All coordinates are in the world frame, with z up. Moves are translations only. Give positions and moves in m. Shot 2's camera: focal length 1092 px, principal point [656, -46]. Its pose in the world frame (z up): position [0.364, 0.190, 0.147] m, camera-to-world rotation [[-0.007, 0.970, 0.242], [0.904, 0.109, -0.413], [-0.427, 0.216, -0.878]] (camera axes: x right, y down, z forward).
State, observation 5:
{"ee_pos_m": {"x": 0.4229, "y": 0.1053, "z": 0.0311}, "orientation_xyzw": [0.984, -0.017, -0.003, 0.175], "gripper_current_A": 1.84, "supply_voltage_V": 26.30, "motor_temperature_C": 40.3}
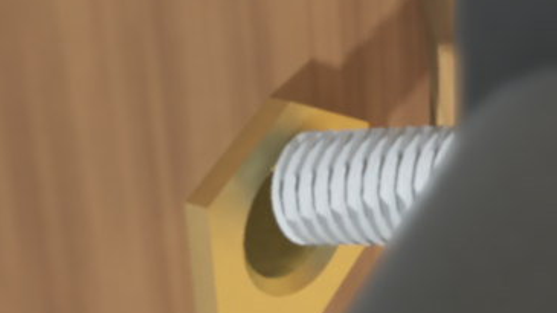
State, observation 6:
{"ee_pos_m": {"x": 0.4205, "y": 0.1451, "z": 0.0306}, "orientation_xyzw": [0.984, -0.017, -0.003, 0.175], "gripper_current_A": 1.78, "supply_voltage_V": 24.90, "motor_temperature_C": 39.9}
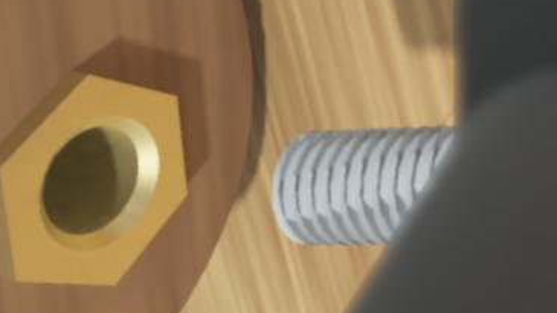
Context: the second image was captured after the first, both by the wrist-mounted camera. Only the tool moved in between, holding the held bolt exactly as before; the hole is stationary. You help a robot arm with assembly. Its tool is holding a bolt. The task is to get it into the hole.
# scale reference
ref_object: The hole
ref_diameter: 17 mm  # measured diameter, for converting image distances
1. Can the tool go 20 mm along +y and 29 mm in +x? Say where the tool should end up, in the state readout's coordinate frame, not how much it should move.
{"x": 0.4495, "y": 0.1651, "z": 0.0306}
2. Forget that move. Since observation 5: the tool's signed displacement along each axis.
{"x": -0.0024, "y": 0.0398, "z": -0.0005}
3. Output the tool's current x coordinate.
0.4205
